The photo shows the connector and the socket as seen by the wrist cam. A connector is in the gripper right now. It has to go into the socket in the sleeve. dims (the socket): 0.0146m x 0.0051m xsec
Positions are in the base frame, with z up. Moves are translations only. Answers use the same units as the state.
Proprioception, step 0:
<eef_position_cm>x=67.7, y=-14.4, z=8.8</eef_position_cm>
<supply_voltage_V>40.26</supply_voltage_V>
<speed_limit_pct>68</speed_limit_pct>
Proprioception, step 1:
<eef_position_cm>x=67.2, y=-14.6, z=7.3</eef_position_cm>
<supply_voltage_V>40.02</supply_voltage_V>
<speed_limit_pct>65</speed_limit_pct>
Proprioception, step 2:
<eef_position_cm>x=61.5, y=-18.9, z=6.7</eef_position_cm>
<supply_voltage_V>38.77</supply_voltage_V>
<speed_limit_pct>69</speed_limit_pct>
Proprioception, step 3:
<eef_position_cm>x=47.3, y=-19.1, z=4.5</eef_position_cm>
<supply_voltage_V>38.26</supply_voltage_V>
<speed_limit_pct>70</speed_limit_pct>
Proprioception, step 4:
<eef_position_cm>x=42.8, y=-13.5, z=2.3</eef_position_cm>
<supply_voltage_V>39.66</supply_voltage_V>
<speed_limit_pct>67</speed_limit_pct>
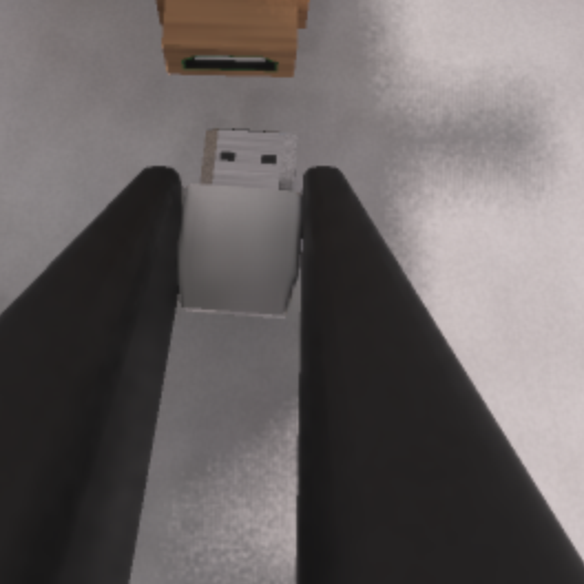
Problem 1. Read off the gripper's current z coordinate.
2.3

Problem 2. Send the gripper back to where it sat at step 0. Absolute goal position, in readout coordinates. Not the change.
x=67.7, y=-14.4, z=8.8
